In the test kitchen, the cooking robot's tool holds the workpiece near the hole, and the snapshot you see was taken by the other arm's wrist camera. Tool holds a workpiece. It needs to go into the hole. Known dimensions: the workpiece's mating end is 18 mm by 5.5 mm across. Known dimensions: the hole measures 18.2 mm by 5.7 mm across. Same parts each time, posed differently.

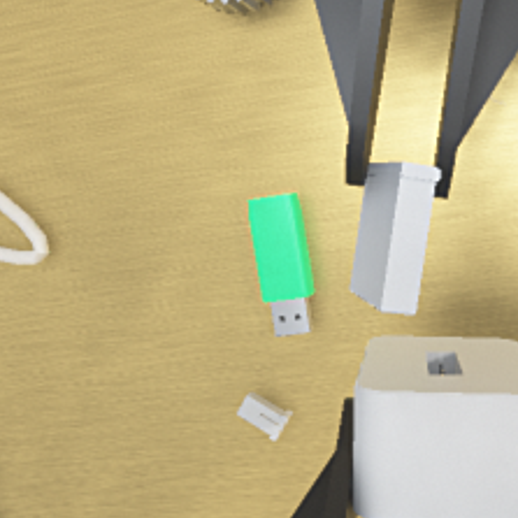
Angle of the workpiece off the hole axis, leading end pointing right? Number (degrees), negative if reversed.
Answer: -7

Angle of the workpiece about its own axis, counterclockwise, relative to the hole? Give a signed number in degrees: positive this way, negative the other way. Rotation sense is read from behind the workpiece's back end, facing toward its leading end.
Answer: 20

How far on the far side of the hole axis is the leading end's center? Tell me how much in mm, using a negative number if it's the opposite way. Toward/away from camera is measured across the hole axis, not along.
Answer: -11

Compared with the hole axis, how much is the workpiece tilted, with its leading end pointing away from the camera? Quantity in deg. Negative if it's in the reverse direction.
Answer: 1
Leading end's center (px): x=380, y=302
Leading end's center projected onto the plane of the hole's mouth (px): x=378, y=376
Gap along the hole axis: 12 mm

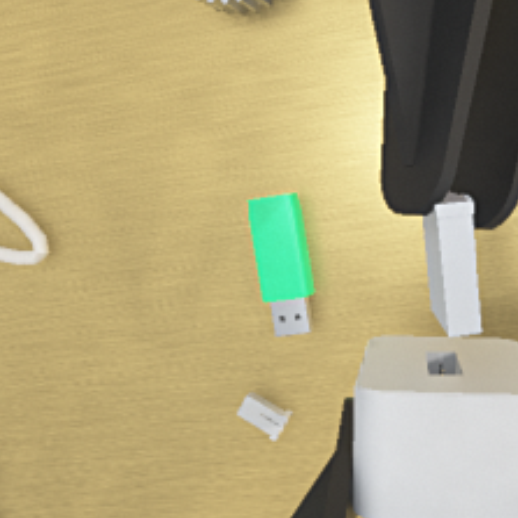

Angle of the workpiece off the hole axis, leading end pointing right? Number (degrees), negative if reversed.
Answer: 7

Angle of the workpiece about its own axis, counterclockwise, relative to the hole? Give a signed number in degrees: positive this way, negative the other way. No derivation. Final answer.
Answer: 7

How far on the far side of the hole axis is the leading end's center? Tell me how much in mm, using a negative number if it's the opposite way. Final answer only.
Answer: 1

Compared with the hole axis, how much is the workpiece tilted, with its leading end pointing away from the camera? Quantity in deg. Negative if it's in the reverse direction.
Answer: 7
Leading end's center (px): x=454, y=321
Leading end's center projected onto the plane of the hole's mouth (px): x=453, y=362
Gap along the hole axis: 7 mm

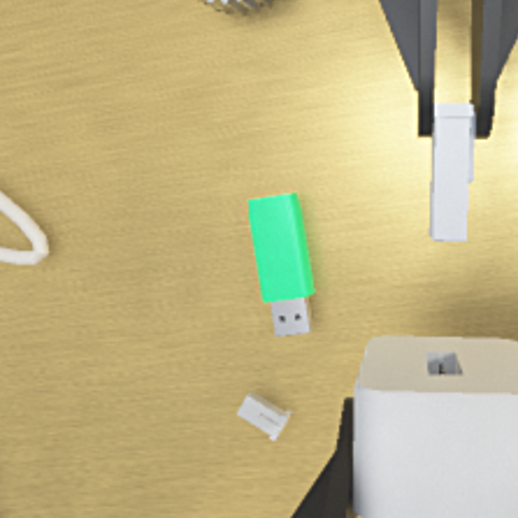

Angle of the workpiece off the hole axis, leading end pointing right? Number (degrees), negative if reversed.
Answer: 0

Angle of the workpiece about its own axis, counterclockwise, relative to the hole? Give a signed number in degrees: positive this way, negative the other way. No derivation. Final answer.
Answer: 0

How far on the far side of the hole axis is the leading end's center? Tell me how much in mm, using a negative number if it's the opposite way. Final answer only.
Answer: 0

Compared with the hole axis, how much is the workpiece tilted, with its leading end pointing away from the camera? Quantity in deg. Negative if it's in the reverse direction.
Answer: 0
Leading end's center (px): x=446, y=239
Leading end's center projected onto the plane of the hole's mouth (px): x=443, y=362
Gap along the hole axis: 22 mm

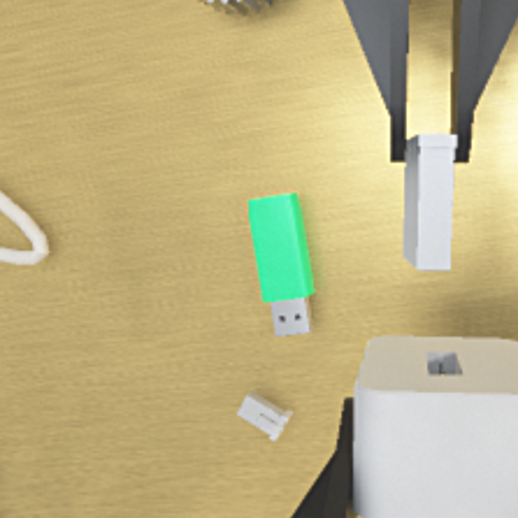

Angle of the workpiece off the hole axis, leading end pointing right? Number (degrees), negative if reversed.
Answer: 0

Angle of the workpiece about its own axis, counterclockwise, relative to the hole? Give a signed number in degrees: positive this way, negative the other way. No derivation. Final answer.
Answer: 8

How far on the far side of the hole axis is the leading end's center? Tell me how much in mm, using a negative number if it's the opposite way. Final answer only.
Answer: 0

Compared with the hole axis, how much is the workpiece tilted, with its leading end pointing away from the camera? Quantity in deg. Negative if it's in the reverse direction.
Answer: 2
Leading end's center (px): x=424, y=264
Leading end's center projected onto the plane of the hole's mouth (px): x=422, y=361
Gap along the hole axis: 17 mm

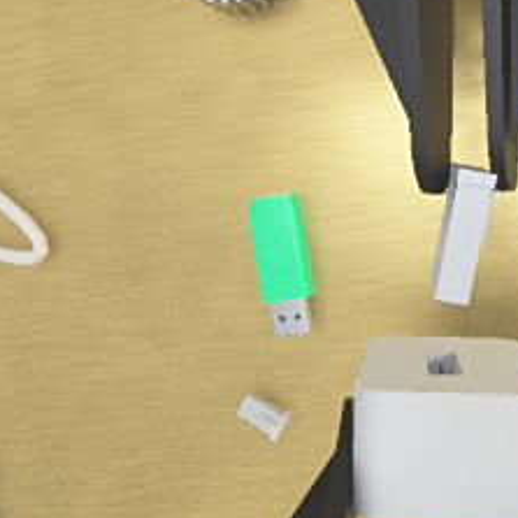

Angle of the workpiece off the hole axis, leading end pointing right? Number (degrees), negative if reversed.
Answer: -10

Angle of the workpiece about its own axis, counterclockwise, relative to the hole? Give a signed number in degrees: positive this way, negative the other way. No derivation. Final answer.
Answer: 1

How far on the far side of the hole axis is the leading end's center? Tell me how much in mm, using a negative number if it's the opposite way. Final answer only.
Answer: 2

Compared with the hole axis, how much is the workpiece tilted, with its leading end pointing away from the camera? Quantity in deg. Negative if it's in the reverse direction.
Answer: 7
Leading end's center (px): x=447, y=290
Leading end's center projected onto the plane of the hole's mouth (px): x=445, y=360
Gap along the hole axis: 13 mm
